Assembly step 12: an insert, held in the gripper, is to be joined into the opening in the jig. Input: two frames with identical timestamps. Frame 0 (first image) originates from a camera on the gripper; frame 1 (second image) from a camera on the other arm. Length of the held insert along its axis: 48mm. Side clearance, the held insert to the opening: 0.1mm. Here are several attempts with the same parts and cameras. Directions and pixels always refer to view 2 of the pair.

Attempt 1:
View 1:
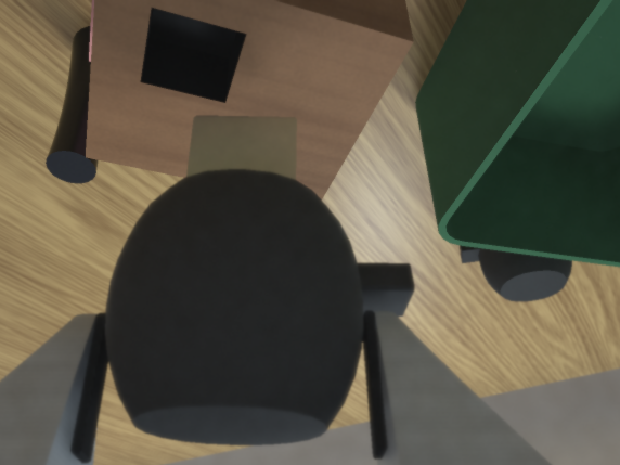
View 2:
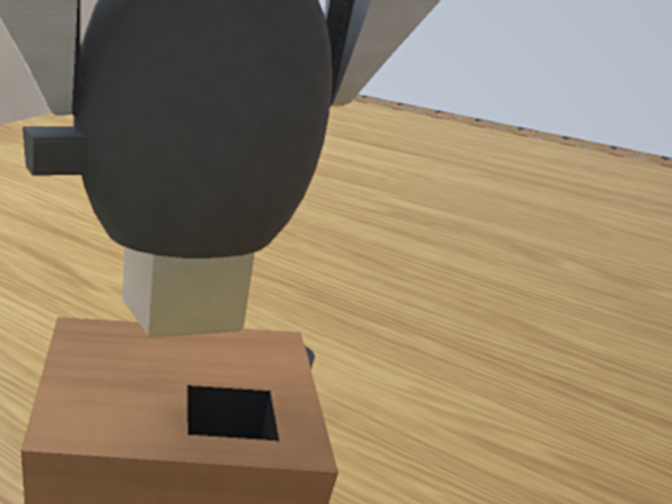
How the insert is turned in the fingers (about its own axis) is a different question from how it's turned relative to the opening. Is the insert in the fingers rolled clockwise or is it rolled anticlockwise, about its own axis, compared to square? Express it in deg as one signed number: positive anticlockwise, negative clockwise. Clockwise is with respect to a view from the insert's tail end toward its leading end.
0

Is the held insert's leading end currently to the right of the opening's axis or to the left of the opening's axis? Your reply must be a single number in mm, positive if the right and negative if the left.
-11.4

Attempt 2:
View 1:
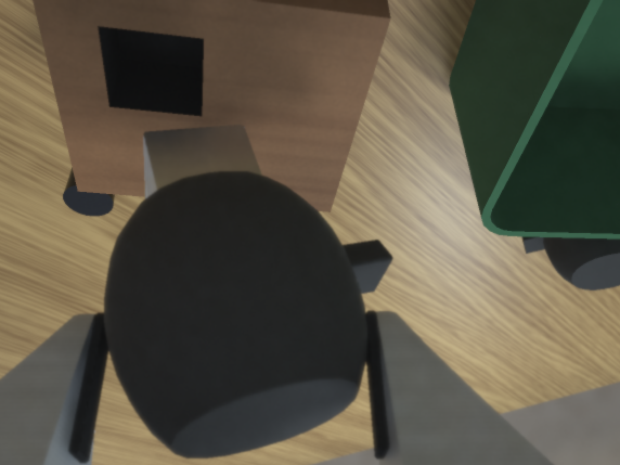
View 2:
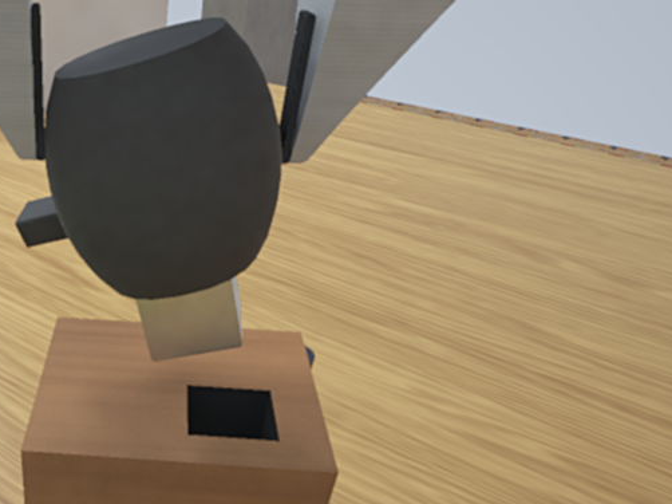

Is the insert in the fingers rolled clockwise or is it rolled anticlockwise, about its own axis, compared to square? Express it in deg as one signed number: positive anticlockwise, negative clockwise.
-11

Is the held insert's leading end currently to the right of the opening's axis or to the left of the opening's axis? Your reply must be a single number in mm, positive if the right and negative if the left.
-8.3

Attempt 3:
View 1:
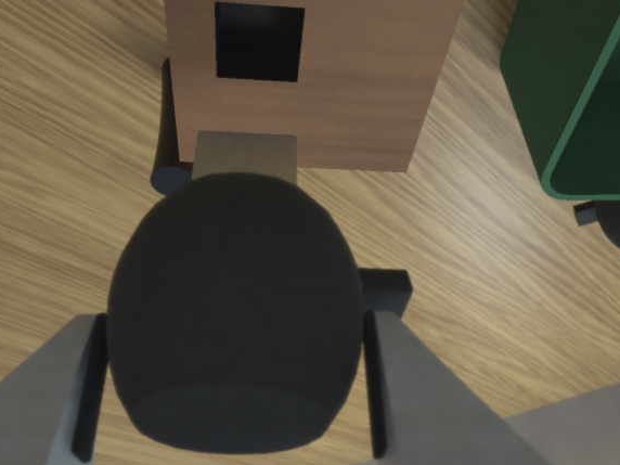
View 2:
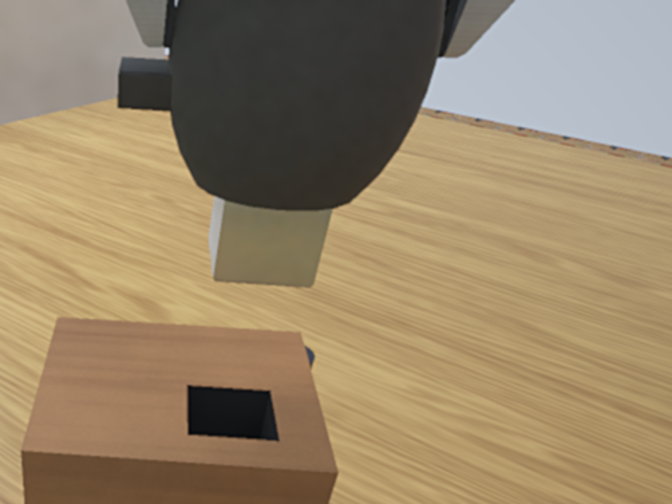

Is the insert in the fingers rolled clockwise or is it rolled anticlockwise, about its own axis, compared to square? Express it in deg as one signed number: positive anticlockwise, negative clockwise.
-4

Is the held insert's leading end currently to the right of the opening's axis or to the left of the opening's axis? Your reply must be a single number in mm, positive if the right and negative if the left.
0.1

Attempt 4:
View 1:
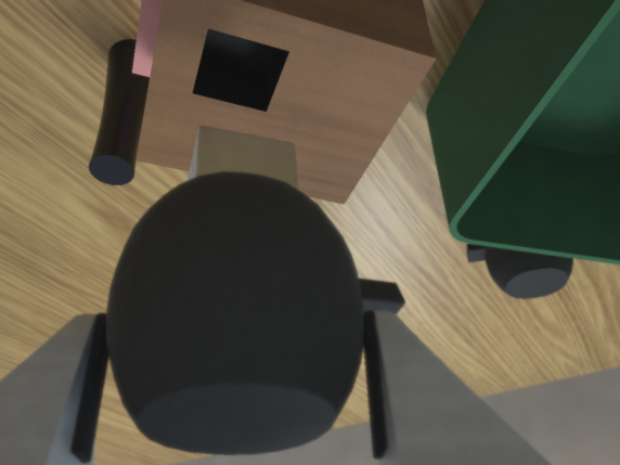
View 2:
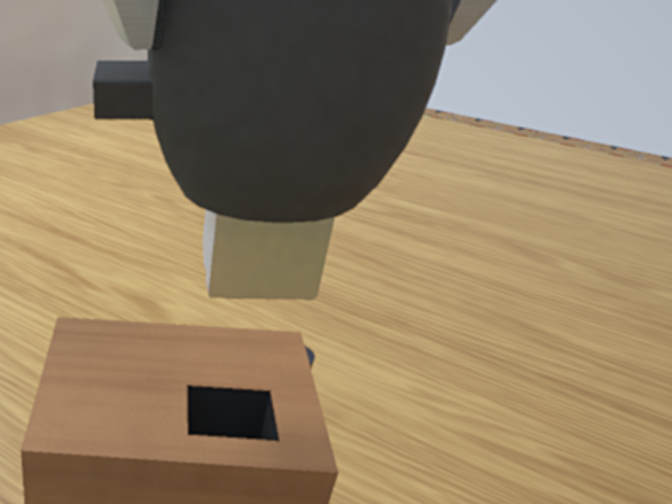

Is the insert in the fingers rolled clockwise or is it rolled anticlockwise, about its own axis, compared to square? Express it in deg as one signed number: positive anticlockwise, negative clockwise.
-16

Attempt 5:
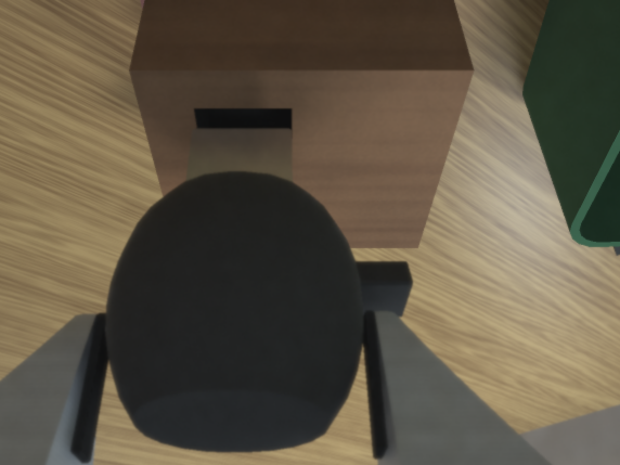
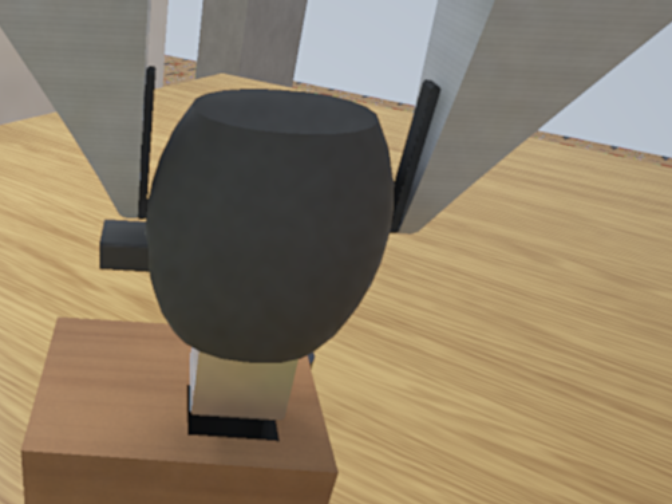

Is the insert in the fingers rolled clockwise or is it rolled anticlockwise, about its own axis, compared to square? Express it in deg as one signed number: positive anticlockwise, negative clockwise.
0

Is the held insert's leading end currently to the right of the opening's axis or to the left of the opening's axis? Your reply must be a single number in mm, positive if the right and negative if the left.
0.0

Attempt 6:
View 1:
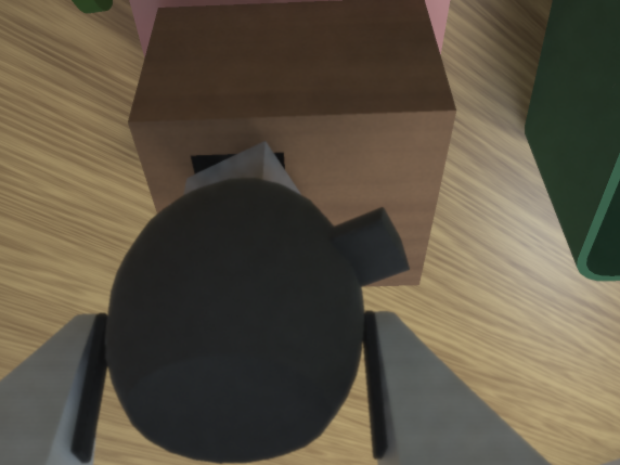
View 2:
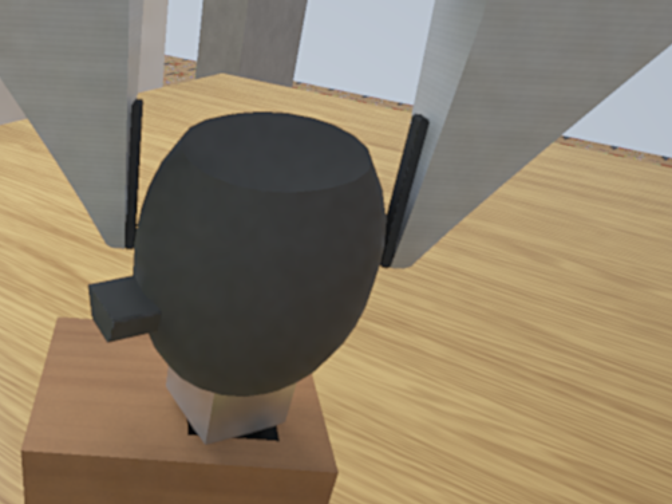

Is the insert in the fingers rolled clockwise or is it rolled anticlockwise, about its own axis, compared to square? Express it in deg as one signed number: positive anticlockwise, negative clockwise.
29

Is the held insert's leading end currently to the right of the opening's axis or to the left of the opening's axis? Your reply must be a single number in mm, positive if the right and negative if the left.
-1.5
